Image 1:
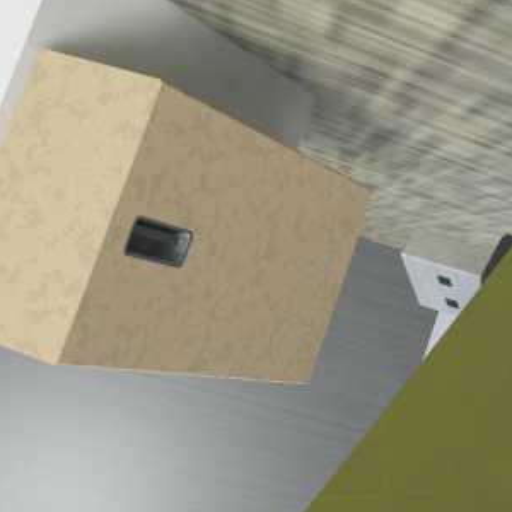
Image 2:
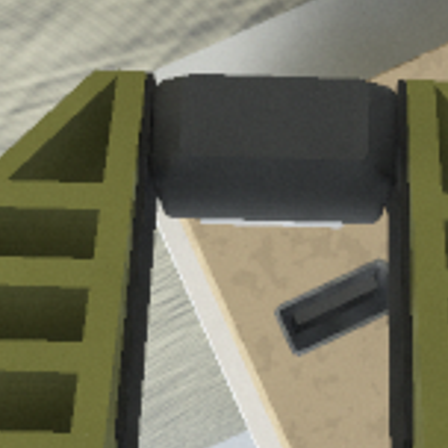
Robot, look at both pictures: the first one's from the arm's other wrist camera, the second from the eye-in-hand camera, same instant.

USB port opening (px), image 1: x=159, y=242
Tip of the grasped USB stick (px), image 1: x=417, y=266
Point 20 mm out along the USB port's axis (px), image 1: x=276, y=279
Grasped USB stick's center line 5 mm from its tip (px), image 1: x=451, y=277
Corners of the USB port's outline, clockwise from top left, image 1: x=137, y=218, x=191, y=234, x=180, y=265, x=125, y=251
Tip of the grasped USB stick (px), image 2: x=272, y=199
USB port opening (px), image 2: x=339, y=306
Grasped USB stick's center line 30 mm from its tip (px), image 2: x=275, y=125
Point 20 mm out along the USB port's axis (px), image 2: x=348, y=284
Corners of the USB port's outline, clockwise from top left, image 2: x=277, y=310, x=381, y=261, x=401, y=302, x=296, y=352
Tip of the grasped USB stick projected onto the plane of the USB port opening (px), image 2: x=270, y=264
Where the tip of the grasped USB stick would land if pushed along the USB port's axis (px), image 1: x=155, y=188

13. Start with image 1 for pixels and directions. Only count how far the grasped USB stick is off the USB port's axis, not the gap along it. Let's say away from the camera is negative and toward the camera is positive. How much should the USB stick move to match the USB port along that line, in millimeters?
-4.8 mm

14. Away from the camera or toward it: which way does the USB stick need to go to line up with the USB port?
away

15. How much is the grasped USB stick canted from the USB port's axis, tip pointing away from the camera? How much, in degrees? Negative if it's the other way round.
0

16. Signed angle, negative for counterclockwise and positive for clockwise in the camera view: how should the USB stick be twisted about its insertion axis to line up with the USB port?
-27°
